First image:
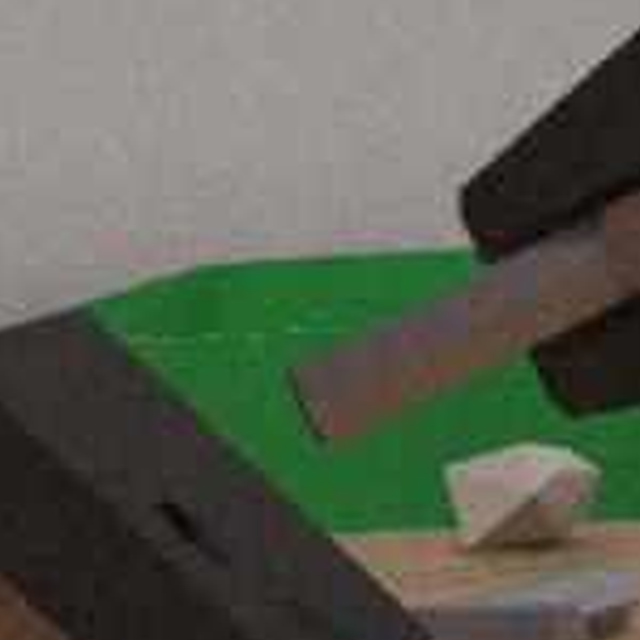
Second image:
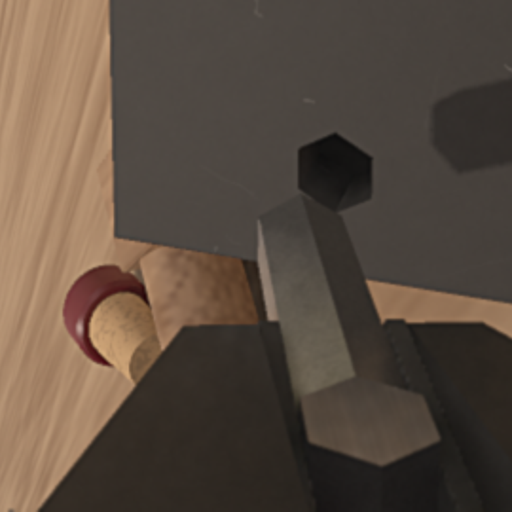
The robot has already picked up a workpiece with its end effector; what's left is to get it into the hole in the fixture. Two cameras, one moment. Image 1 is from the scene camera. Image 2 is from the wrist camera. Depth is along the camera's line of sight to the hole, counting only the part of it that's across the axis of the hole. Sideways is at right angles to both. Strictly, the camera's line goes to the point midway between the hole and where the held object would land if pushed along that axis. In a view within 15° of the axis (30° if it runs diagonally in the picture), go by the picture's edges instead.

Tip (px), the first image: [307, 407]
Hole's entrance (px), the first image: [192, 532]
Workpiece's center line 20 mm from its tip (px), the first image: [491, 316]
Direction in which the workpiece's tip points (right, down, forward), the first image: [-0.87, 0.43, 0.22]
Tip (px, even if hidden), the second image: [299, 236]
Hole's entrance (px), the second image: [334, 173]
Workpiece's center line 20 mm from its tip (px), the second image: [327, 340]
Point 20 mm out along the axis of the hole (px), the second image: [291, 249]
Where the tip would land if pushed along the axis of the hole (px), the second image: [335, 173]
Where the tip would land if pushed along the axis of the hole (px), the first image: [193, 533]

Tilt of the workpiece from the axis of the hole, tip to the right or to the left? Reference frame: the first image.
Left

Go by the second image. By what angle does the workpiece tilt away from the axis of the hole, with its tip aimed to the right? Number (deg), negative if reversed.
-18

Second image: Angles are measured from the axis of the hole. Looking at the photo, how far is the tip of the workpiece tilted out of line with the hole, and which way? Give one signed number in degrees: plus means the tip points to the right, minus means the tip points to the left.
-18°
